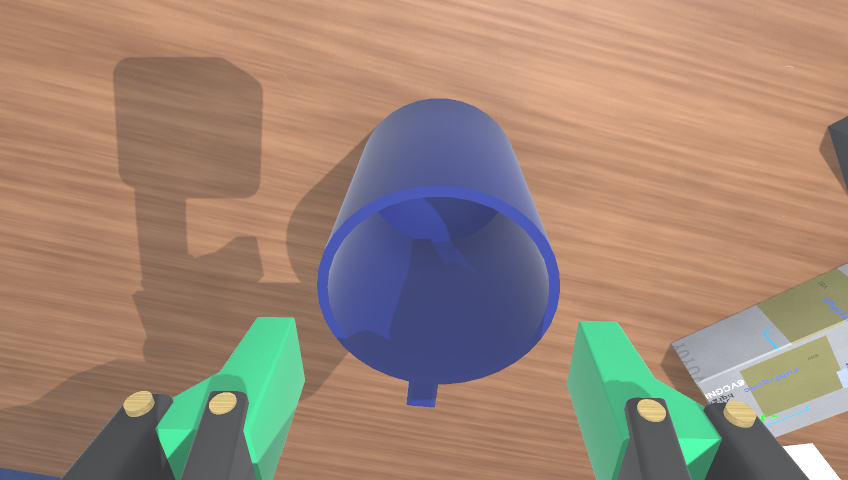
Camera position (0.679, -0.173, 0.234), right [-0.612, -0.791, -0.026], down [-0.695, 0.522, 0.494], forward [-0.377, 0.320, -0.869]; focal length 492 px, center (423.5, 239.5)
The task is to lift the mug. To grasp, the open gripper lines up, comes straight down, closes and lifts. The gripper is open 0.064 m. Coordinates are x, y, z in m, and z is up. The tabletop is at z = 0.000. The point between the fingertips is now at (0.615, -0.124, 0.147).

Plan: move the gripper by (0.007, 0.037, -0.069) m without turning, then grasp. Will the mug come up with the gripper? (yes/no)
yes

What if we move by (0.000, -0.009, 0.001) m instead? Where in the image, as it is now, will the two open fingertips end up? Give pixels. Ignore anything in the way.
(326, 336) and (606, 339)

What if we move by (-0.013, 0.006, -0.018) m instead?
(334, 344) and (562, 347)
